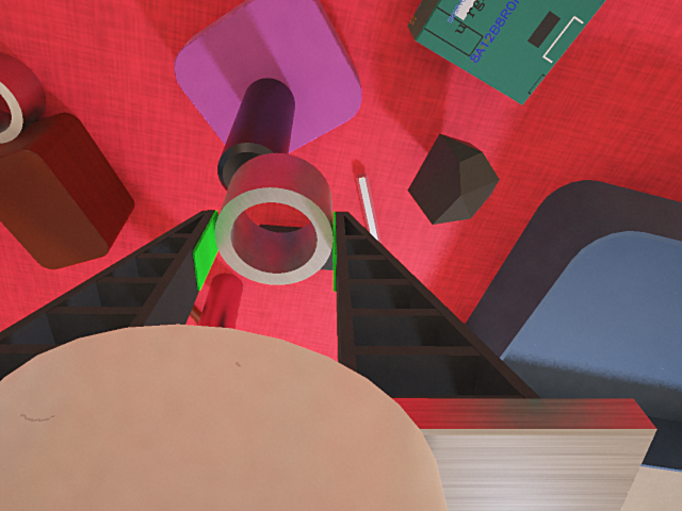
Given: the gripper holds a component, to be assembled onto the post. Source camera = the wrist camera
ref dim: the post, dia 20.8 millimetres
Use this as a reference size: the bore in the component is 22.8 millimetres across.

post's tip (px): (250, 177)
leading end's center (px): (280, 200)
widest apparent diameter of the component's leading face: 105 px
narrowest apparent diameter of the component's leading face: 90 px
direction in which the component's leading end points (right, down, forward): [-0.01, -0.59, 0.81]
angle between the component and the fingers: 9°
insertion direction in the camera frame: [-0.01, -0.62, 0.79]
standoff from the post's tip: 7.4 mm
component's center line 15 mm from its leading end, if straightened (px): (275, 230)
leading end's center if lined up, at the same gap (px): (247, 189)

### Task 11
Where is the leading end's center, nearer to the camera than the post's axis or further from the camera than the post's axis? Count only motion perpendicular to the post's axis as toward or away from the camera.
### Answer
further

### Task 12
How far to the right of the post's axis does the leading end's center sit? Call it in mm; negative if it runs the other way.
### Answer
10.2

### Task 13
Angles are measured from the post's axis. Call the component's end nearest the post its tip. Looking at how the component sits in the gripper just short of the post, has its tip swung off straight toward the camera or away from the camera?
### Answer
Its tip has swung 2° away from the camera.

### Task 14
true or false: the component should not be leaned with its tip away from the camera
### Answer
true
